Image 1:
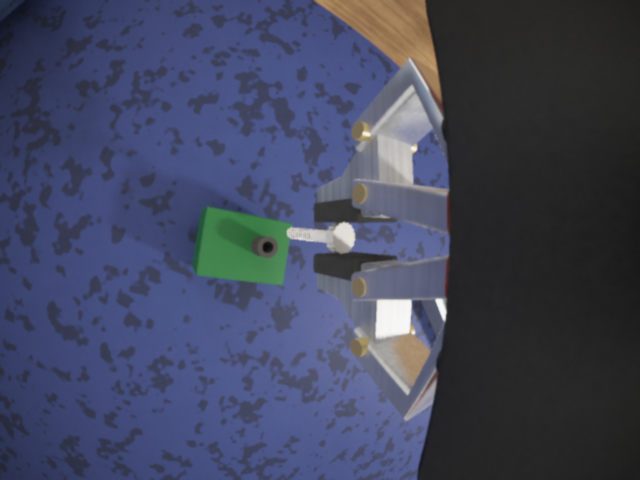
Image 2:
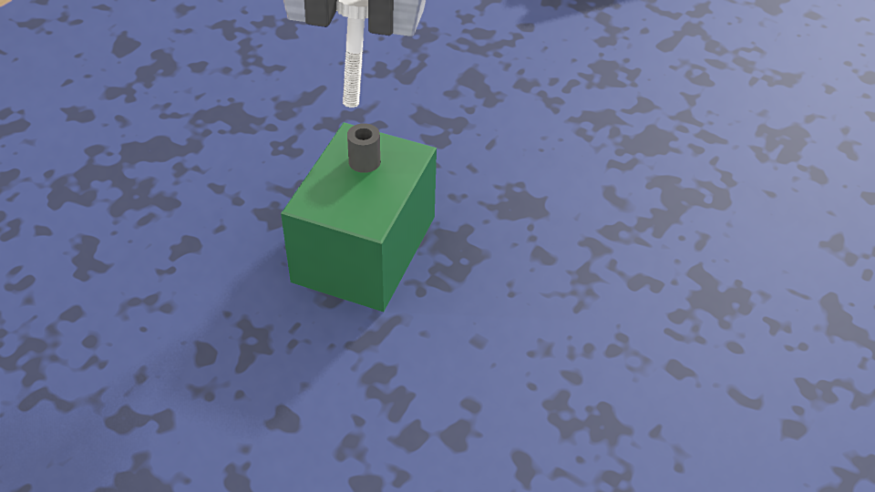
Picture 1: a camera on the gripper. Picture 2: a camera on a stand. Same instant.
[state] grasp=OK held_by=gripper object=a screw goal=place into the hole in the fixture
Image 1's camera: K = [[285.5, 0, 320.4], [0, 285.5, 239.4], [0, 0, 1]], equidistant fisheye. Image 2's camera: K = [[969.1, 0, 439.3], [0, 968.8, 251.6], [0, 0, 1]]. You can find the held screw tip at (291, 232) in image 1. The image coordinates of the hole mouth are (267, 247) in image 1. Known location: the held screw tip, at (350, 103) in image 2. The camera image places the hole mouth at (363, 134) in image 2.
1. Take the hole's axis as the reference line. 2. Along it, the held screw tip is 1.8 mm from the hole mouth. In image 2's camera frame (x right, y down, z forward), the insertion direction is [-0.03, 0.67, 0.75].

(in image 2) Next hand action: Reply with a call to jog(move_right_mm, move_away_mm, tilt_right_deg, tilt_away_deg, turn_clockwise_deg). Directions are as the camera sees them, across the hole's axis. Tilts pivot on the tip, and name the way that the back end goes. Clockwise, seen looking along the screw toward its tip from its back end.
jog(2.7, -9.6, -6, -11, 0)
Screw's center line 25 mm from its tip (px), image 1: (338, 237)
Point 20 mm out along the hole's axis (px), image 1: (288, 251)
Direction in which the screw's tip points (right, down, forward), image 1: [-0.65, -0.08, 0.75]
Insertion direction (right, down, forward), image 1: [-0.48, -0.03, 0.87]
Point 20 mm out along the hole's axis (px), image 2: (360, 68)
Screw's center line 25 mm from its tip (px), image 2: (356, 9)
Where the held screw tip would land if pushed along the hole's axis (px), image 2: (351, 109)
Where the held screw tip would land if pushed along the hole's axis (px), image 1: (289, 232)
